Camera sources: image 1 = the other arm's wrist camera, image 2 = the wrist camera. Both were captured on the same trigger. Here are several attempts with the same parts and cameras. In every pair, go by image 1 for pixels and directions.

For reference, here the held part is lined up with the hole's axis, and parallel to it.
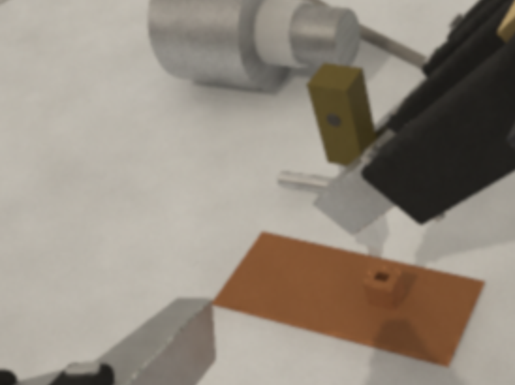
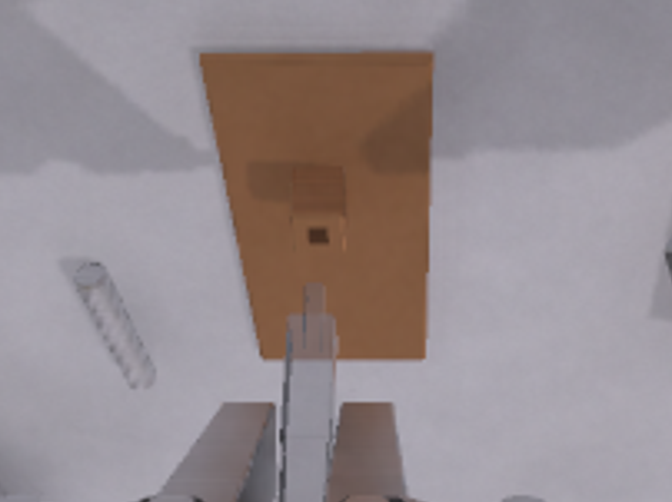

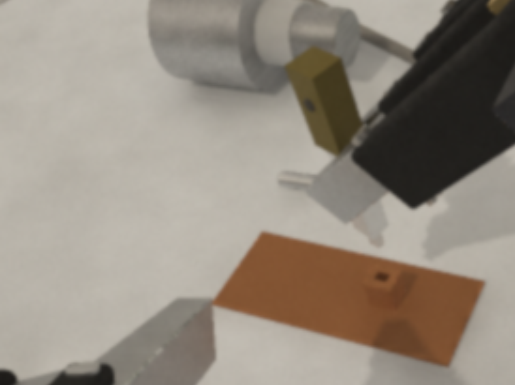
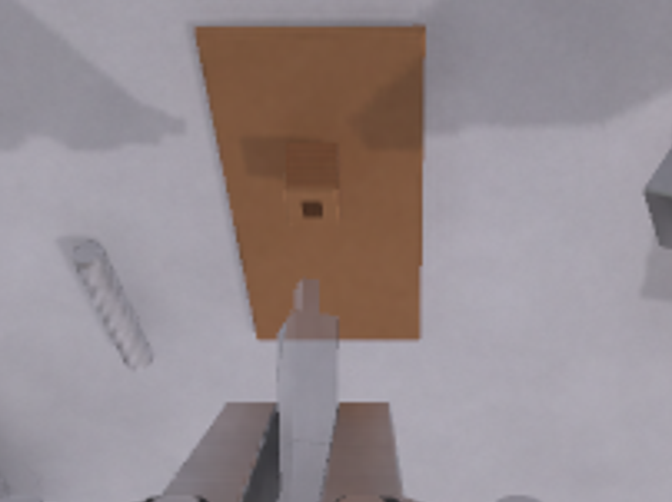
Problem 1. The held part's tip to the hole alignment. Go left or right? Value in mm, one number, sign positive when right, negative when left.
-1
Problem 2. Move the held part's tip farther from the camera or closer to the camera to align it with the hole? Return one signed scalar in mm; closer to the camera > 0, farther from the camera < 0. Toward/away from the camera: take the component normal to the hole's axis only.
-1

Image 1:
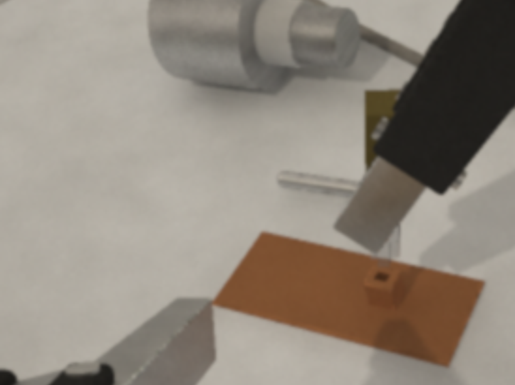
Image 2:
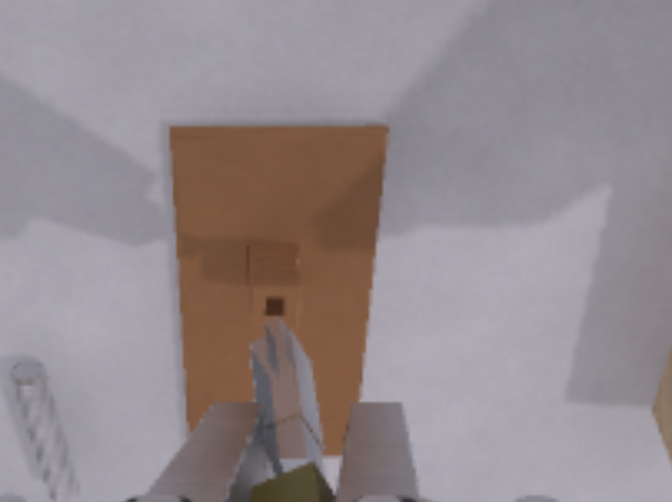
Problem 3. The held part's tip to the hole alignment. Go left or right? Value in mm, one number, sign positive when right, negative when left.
-1
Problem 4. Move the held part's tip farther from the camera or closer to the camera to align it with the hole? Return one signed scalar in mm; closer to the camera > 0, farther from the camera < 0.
-1

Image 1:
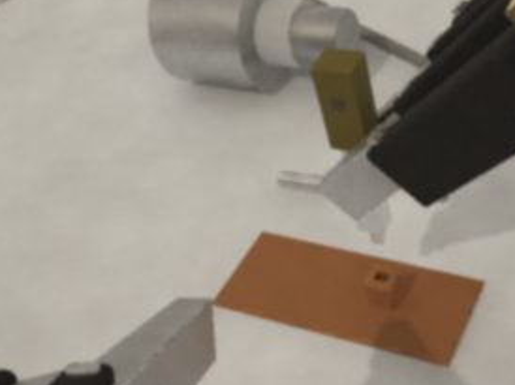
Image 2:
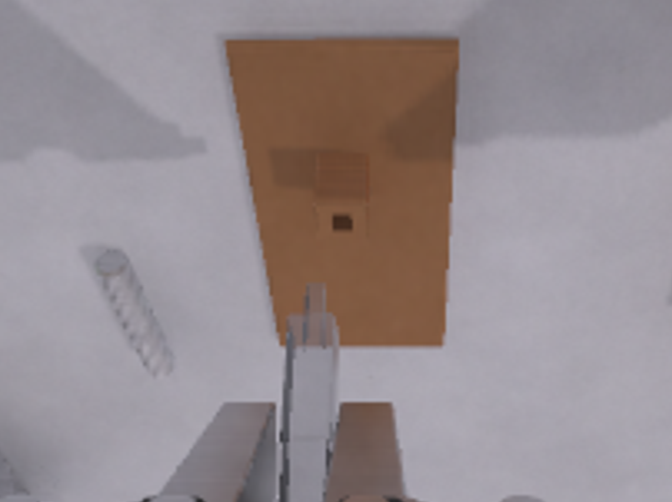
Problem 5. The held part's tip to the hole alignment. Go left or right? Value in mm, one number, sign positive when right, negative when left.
-1
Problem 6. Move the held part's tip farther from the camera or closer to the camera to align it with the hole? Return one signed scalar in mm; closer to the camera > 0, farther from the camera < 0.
+3
